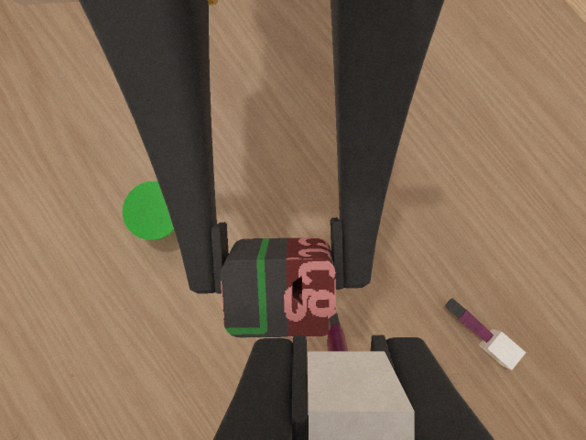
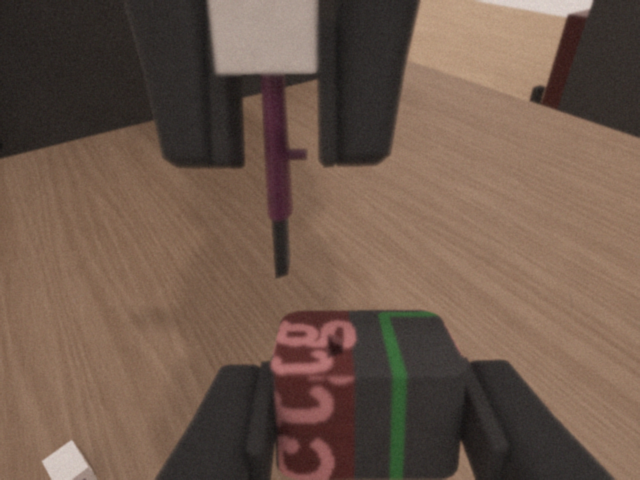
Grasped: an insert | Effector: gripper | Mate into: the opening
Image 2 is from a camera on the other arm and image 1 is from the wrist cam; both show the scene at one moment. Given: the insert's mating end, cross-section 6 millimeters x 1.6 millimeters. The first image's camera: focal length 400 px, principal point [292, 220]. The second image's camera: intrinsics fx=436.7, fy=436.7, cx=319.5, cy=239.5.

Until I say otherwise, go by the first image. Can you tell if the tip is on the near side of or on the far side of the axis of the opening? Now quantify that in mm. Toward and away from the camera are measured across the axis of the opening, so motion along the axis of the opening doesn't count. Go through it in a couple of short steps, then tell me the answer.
The first image: tip at [332, 326], opening at [297, 291]
The second image: tip at [283, 268], opening at [335, 344]
Let g be the gap along the axis, d the offset away from the first image's camera, and s the offset to the right in the first image
s ≈ 7.0 mm
In the first image it looks 6.9 mm out along the axis: 0.42 g + 0.9 d - 0.08 s = 6.9
In the second image it looks 10.6 mm out along the axis: 0.87 g + 0.49 d - 0.03 s = 10.6
Solving: g = 10.5 mm, d = 3.4 mm
So: 3.4 mm to the far side
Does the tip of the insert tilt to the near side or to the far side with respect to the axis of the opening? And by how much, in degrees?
11 degrees to the far side
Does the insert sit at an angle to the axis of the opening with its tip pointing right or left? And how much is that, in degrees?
0 degrees
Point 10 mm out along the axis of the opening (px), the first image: [296, 312]
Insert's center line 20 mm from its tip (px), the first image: [341, 370]
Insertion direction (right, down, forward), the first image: [0.02, -0.26, 0.97]
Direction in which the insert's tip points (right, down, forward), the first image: [0.03, -0.06, 1.00]
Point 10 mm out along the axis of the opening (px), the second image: [334, 278]
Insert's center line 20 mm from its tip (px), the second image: [275, 126]
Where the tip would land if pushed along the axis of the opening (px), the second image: [286, 335]
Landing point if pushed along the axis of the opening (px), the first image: [329, 302]
